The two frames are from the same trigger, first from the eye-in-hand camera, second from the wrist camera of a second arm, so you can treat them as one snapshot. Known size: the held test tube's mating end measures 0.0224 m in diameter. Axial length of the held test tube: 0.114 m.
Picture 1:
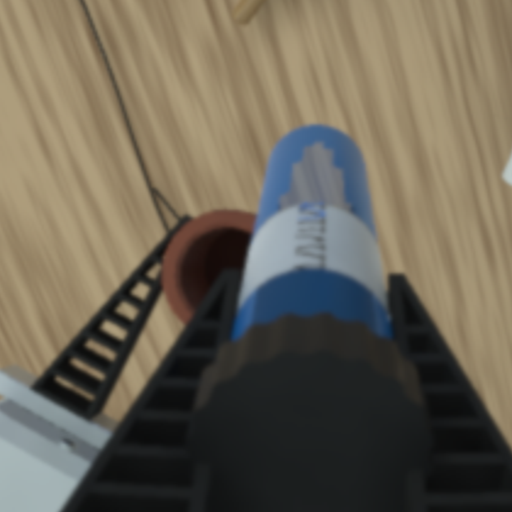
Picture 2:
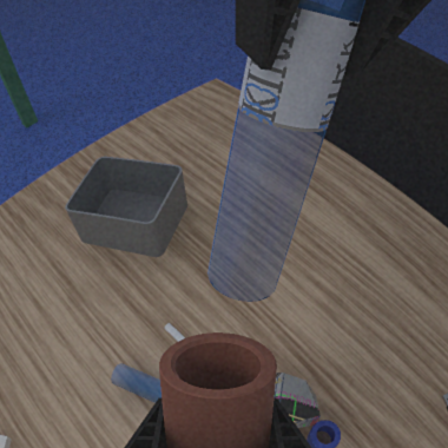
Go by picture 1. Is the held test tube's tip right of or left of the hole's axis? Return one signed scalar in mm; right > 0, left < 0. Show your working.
Leading end at [316, 171], hole at [227, 275]
Gap along the axis ≈ 10.7 mm
Pushed straight in, it lands at [316, 174]
Its miss has a component of 88.8 px right
Scale that way ≈ 4.18 px/mm
Offset = 88.8 / 4.18 = 21.2 mm
Final answer: +21.2
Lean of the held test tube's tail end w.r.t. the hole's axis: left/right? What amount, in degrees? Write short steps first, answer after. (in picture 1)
Leading end at [316, 171]
50 mm back along its center line: [314, 251]
If it were straight, that would be at [317, 153]
The difference has a component of 2.8 px left
At about 5.76 px/mm, that's 2.8 / 5.76 = 0.5 mm
Its tail end leans asin(0.5 / 50) = 1° that way, so its leading end points right
Final answer: left, 1 degree
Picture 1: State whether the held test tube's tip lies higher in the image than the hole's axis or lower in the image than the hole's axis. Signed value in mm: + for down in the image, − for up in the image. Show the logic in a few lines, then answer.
Leading end at [316, 171], hole at [227, 275]
Gap along the axis ≈ 10.7 mm
Pushed straight in, it lands at [316, 174]
Its miss has a component of 102.0 px up in the image
Scale that way ≈ 4.19 px/mm
Offset = 102.0 / 4.19 = 24.3 mm
Final answer: -24.3
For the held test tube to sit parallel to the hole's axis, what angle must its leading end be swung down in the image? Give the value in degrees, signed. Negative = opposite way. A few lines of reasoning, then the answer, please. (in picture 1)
Leading end at [316, 171]
50 mm back along its center line: [314, 251]
If it were straight, that would be at [317, 153]
The difference has a component of 97.8 px down in the image
At about 5.75 px/mm, that's 97.8 / 5.75 = 17.0 mm
Its tail end leans asin(17.0 / 50) = 20° that way, so its leading end points up in the image
Final answer: +20
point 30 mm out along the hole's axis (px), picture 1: [214, 283]
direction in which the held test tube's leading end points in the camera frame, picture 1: [0.02, -0.34, 0.94]
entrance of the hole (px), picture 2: [217, 361]
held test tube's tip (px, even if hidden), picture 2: [241, 279]
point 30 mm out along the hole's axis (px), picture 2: [217, 256]
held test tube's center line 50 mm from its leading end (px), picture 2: [277, 136]
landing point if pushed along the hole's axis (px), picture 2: [241, 309]
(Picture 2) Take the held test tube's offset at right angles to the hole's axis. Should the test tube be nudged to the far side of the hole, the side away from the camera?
No
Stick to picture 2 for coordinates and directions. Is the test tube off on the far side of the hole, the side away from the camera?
Yes
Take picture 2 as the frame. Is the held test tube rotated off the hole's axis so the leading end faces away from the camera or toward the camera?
away
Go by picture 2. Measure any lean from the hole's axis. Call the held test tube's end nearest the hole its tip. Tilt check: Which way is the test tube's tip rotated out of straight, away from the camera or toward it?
The tip is rotated 18° away from the camera.
